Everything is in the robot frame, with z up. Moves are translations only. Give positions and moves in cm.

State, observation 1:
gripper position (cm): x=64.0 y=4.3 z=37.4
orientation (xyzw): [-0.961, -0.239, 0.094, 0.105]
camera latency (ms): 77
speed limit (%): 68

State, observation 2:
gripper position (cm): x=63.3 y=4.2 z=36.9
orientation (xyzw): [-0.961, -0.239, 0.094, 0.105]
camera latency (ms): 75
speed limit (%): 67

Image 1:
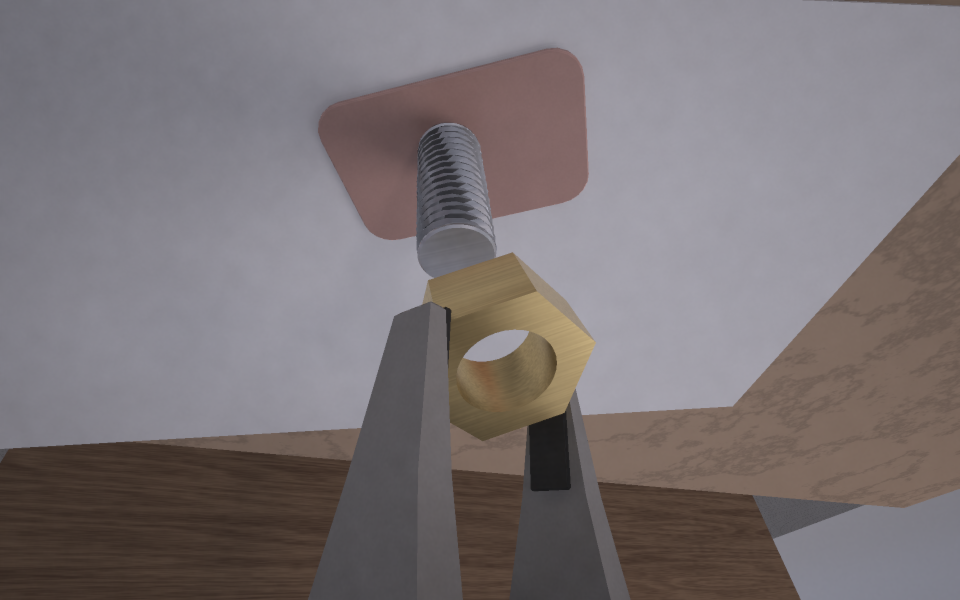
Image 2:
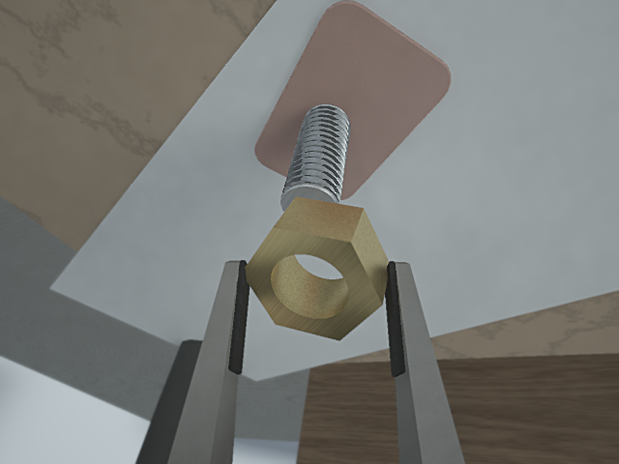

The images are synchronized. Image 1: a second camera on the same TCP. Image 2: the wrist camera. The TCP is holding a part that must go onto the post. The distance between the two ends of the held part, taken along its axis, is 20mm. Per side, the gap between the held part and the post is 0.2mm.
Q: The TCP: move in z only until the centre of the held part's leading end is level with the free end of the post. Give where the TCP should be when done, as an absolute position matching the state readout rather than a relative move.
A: x=63.3 y=4.2 z=34.7
